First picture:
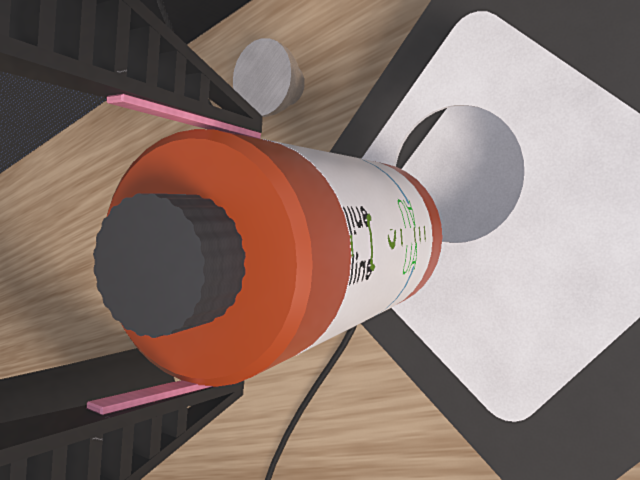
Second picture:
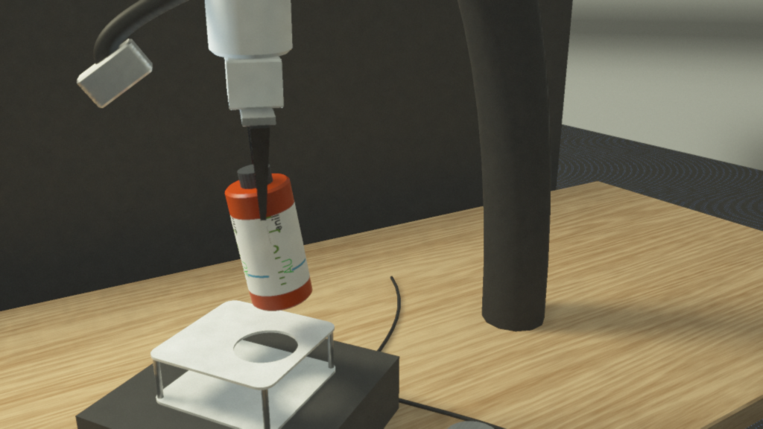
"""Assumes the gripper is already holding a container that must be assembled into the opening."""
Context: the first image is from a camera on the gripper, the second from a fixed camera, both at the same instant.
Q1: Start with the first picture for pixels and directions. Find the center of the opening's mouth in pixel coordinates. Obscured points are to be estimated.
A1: (453, 174)
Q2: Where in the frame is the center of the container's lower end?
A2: (372, 235)
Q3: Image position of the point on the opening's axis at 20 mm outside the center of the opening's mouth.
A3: (431, 171)
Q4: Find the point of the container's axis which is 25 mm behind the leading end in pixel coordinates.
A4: (343, 239)
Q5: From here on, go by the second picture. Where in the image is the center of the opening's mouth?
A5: (266, 345)
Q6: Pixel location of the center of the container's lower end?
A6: (282, 296)
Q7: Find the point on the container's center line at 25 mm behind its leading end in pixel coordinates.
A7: (276, 269)
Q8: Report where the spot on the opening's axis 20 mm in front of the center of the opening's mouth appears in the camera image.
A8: (264, 323)
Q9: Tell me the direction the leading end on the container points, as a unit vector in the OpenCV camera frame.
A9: [0.15, 0.92, 0.36]
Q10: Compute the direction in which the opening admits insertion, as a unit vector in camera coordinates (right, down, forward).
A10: [0.00, 0.94, 0.33]
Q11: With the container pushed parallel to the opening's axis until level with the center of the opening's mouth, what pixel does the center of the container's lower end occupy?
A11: (284, 330)
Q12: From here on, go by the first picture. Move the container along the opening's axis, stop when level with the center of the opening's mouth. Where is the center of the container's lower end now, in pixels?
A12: (410, 232)
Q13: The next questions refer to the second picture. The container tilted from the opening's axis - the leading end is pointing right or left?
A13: right
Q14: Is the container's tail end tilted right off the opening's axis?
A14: no
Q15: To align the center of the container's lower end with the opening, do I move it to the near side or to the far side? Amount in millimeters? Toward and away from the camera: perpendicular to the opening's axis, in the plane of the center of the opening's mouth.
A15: 23.2 mm to the near side
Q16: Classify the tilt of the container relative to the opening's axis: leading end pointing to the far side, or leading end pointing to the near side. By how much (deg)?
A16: 1° to the far side
